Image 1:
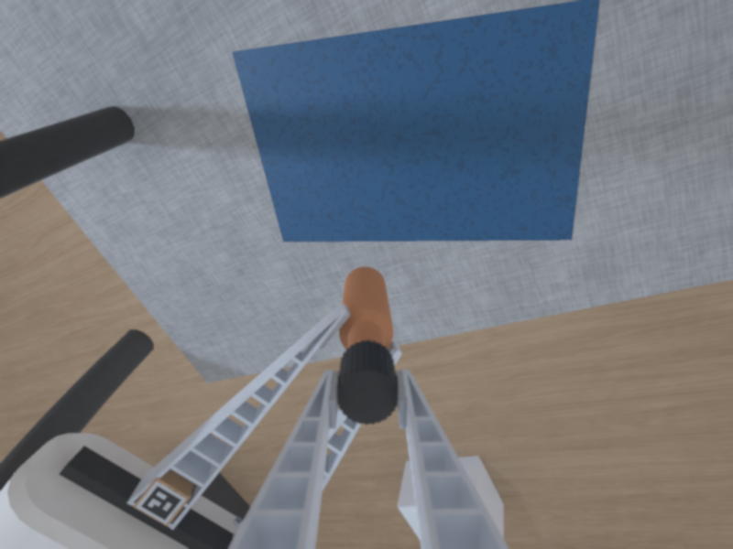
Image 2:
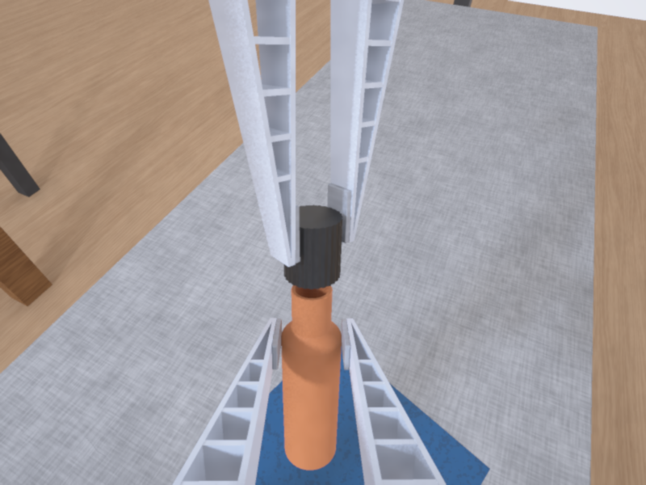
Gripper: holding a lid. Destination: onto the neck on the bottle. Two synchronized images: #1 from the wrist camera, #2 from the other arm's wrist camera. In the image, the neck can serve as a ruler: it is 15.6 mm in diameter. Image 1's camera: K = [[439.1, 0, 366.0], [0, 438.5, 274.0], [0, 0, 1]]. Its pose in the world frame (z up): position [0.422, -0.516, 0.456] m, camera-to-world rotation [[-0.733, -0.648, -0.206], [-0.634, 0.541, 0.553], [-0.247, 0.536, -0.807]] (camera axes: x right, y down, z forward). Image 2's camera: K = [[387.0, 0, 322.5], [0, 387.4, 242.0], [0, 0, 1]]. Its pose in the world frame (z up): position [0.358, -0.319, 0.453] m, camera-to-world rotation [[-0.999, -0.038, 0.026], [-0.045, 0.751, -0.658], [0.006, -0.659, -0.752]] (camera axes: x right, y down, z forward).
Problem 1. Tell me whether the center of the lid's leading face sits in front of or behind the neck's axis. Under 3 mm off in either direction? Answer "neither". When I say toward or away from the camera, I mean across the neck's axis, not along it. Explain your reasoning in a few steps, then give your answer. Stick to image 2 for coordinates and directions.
Image 2: leading end at (312, 273), neck at (311, 288)
Image 1: leading end at (367, 364), neck at (366, 356)
Let g be the gap along the axis, d the offset away from image 2's camera, and s the offset to the right in image 2
s ≈ 0.1 mm
In image 2 it looks 5.5 mm out along the axis: 0.84 g + 0.55 d = 5.5
In image 1 it looks 3.1 mm out along the axis: 0.46 g - 0.67 d + 0.58 s = 3.1
Solving: g = 6.6 mm, d = 0.0 mm
So: neither
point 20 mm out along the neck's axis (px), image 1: (367, 383)
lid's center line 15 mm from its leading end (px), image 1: (367, 385)
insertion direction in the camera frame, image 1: [-0.01, -0.29, 0.96]
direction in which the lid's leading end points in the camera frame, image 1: [-0.01, -0.29, 0.96]
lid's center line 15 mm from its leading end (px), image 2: (312, 236)
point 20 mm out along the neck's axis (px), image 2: (312, 240)
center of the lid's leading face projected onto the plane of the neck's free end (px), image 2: (312, 288)
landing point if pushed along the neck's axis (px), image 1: (366, 356)
